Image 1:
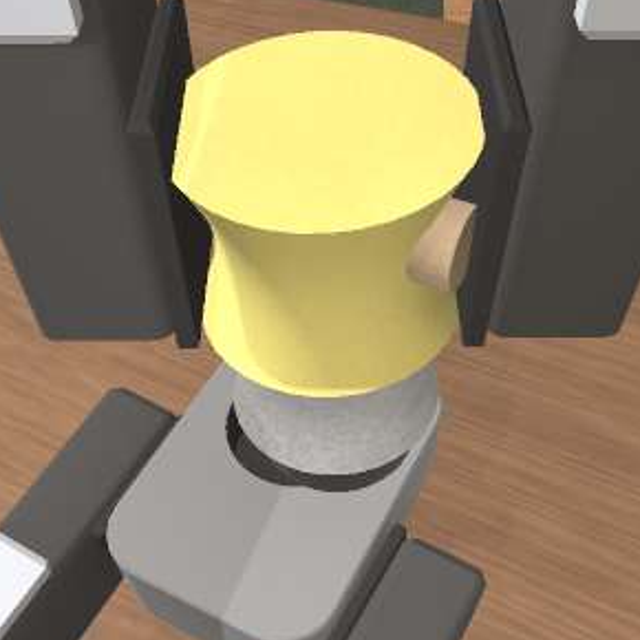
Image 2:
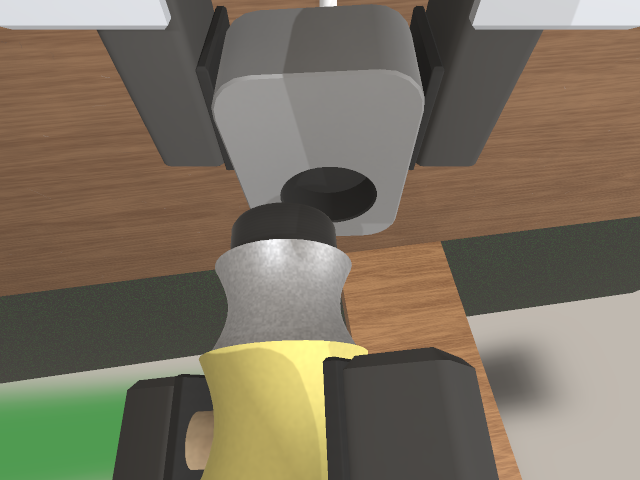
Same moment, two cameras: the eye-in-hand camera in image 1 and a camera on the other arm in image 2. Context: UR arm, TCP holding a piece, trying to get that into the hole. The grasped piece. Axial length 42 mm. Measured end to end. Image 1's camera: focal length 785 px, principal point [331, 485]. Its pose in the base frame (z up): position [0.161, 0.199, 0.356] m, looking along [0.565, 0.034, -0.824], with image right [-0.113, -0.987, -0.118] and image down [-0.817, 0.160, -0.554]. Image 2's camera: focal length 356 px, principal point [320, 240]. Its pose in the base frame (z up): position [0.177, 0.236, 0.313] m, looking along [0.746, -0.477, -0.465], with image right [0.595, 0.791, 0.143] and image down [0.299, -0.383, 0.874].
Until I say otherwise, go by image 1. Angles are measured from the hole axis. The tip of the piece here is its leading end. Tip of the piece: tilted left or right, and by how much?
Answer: Right by 2°

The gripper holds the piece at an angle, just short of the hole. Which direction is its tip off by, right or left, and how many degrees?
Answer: Right, 2 degrees

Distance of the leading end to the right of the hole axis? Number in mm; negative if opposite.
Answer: 5.3

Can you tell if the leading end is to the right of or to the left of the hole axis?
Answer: Right

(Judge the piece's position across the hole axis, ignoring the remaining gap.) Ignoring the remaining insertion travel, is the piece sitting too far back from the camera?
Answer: No.

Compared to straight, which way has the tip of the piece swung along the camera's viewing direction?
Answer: Toward the camera

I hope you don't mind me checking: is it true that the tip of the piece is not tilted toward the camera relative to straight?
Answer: No
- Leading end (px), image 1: [338, 430]
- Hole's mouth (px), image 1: [297, 424]
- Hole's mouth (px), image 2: [328, 198]
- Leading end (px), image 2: [284, 229]
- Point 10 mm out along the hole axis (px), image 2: [329, 240]
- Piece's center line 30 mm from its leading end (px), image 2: [285, 404]
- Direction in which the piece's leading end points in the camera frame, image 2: [-0.06, -0.88, 0.47]
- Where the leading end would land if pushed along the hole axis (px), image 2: [286, 187]
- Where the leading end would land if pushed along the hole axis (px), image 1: [337, 469]

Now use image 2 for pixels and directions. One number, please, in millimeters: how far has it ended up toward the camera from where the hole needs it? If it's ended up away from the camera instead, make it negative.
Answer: +3.3 mm

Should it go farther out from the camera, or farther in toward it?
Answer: Farther out from the camera, 3.3 mm.

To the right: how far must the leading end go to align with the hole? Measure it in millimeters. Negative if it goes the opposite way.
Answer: 8.7
